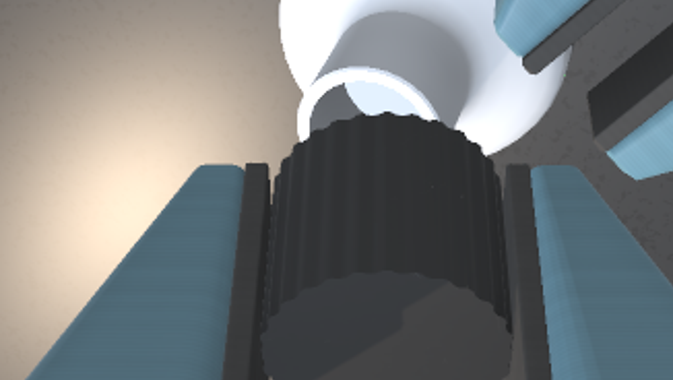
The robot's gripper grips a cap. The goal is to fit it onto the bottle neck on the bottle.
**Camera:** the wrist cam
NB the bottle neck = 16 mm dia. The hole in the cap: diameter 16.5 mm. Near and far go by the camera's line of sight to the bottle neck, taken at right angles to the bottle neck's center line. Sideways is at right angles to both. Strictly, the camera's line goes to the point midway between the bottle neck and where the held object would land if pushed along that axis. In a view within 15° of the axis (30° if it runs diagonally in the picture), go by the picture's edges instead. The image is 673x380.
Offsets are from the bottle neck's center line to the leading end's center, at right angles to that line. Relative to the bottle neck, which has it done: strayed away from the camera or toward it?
toward

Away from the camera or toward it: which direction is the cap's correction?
Away from the camera.

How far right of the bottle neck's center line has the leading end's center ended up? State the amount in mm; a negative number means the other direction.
4.3

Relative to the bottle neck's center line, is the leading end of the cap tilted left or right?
Left

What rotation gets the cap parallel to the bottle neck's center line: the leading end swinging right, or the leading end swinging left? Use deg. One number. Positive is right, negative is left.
17

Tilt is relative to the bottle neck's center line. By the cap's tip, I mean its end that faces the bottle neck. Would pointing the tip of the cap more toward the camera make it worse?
Yes

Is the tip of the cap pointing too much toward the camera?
Yes
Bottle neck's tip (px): (368, 135)
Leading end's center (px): (387, 196)
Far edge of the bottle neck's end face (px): (342, 190)
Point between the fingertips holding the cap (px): (387, 219)
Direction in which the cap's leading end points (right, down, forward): [0.01, -0.69, 0.72]
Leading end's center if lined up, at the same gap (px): (332, 206)
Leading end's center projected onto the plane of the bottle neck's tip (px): (420, 125)
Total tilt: 18°
